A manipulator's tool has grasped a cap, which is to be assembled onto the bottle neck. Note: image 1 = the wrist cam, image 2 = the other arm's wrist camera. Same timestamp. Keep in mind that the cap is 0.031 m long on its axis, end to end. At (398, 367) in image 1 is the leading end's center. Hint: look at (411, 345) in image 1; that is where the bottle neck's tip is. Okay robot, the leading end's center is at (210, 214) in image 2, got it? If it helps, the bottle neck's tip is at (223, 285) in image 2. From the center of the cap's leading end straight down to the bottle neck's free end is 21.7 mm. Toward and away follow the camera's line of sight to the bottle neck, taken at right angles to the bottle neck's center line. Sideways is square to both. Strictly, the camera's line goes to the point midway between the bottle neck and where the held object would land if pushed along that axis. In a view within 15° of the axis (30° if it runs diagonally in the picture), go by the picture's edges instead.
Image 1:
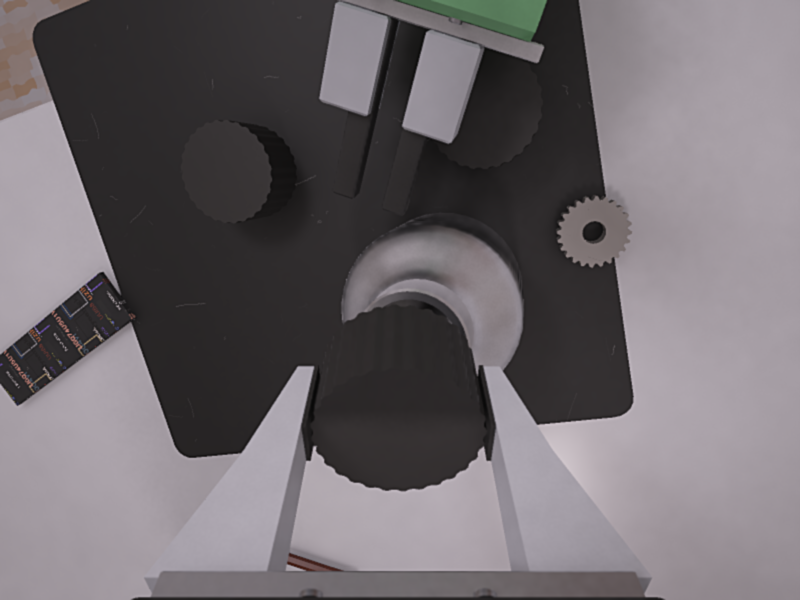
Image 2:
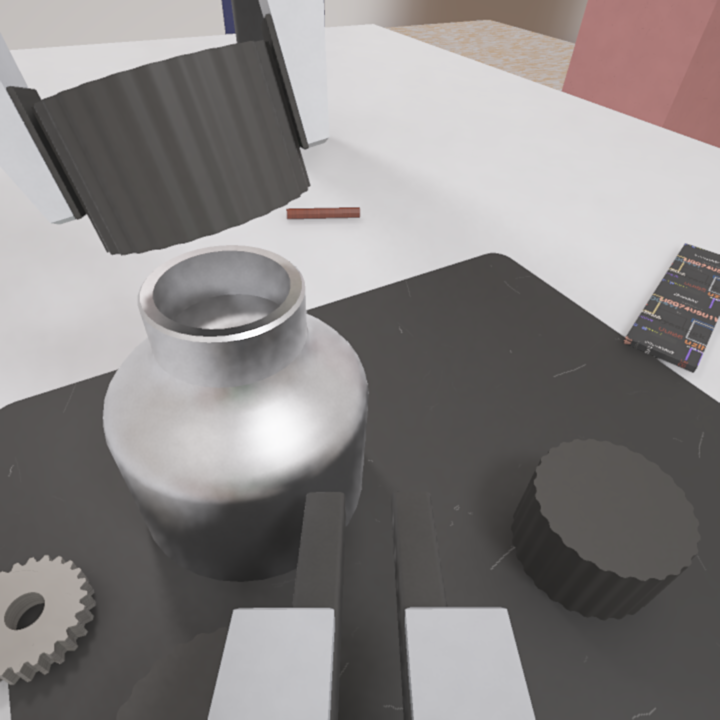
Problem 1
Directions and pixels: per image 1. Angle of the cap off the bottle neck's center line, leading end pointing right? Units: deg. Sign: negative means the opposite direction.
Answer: -19

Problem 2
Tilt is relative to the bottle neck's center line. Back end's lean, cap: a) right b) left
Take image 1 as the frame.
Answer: a

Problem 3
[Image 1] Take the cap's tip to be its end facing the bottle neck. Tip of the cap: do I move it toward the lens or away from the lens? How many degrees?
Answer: Away from the lens, 10°
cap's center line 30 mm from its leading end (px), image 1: (398, 432)
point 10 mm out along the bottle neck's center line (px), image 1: (405, 355)
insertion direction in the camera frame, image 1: [0.22, -0.25, 0.94]
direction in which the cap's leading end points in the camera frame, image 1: [0.00, -0.54, 0.84]
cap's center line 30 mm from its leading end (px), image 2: (157, 81)
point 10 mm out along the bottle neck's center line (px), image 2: (217, 254)
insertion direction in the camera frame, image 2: [-0.04, 0.73, 0.68]
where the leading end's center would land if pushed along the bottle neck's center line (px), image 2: (223, 285)
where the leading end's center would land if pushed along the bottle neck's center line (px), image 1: (411, 345)

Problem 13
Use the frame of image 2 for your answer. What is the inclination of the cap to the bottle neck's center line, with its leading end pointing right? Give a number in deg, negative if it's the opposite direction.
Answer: 12

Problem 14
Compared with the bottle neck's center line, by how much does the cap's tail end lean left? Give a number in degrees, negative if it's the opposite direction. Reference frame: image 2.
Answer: 12
